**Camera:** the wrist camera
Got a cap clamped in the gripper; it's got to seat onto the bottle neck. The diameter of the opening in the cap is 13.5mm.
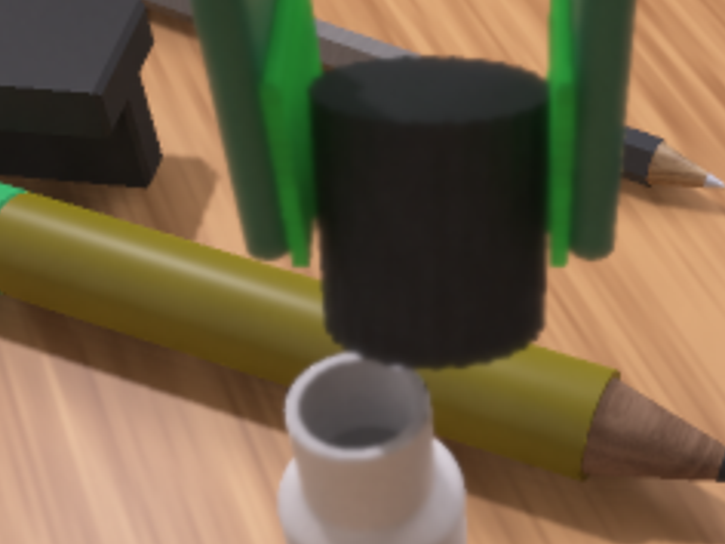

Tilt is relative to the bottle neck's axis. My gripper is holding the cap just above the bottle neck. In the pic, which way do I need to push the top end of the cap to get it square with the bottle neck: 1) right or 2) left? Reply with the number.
2
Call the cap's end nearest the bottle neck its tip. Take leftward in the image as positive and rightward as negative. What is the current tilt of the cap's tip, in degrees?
3.6°
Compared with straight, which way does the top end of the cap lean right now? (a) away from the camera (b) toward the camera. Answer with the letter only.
a
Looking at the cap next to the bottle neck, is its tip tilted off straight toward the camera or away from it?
Its tip is tilted off toward the camera.
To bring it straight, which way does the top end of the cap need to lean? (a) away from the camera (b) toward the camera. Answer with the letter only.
b
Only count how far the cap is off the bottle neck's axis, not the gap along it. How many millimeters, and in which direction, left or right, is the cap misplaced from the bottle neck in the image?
7.2 mm, right
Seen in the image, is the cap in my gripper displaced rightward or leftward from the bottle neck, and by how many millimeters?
Rightward, 7.2 mm
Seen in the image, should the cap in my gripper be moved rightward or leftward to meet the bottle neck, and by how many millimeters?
Leftward, 7.2 mm
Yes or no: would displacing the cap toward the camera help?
Yes
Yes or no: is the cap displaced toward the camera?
No
